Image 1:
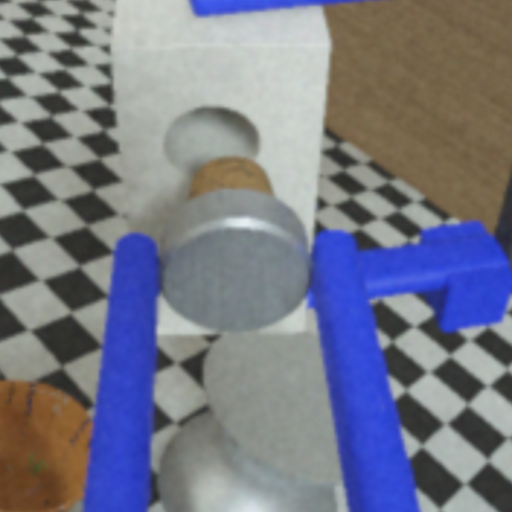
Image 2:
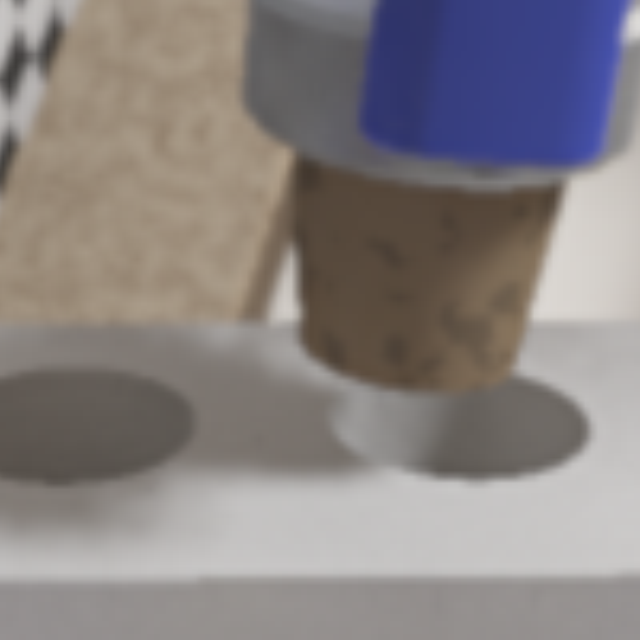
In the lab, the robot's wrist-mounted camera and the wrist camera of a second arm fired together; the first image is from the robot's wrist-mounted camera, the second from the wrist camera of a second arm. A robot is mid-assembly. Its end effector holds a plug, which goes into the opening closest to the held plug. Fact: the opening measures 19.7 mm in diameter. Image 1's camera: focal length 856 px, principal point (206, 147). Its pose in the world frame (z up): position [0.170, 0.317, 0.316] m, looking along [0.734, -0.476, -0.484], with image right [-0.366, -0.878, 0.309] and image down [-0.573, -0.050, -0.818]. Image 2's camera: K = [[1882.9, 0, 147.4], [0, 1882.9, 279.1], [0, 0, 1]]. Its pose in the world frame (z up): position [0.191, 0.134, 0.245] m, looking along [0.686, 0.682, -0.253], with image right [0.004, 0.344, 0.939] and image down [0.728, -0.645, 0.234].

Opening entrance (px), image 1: (212, 145)
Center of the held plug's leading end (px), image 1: (231, 188)
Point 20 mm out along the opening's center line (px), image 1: (214, 212)
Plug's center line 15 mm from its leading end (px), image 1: (233, 237)
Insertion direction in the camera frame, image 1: [-0.01, -0.62, 0.78]
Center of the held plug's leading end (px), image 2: (406, 346)
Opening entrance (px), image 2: (459, 419)
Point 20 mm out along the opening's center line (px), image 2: (474, 170)
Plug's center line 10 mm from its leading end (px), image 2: (422, 217)
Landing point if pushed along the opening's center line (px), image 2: (402, 441)
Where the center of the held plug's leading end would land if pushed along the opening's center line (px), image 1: (229, 163)

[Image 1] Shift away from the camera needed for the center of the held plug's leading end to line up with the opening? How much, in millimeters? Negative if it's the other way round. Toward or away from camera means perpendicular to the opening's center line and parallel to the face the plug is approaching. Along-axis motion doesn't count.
-4.9

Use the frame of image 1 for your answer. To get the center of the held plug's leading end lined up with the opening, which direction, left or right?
Left

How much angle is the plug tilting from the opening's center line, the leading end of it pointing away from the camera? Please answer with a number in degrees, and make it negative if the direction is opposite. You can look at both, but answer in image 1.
4

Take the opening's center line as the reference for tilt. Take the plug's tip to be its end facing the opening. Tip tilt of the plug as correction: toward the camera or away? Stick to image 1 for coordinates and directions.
As correction, the tip should be tilted 4° toward the camera.

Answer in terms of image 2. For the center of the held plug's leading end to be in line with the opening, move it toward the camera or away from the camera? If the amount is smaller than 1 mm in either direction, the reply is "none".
Away

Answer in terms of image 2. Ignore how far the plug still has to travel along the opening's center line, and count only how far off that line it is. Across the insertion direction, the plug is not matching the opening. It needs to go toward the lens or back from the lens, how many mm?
Back from the lens, 4.3 mm.
